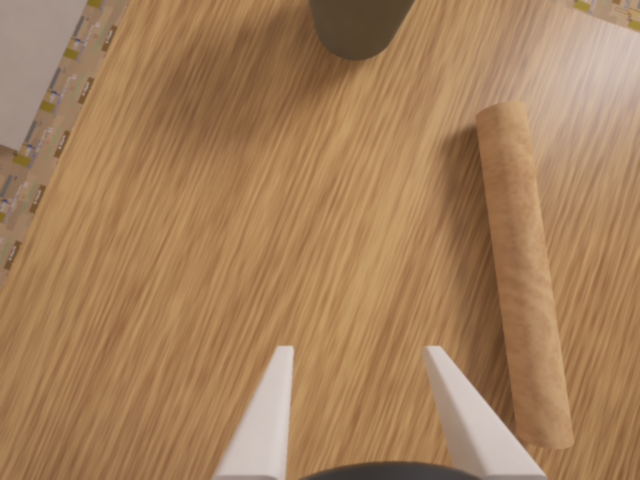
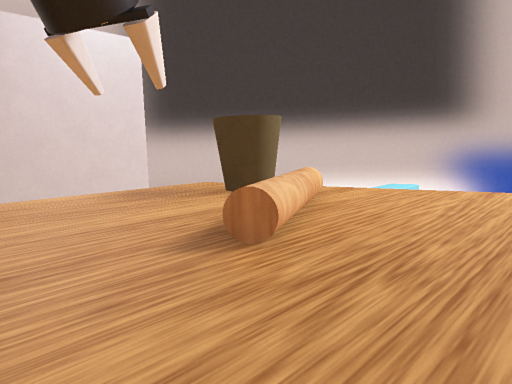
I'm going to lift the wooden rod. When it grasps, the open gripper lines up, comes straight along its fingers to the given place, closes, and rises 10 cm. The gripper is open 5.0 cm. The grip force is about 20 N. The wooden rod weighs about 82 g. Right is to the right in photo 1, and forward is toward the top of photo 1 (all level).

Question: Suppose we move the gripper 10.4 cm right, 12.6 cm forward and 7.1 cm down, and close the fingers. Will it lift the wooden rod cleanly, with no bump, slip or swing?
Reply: No

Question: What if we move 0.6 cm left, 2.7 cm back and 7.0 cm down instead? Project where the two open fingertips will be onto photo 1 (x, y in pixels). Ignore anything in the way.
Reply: (291, 367) and (376, 366)

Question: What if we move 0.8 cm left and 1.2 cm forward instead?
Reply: (273, 317) and (401, 317)
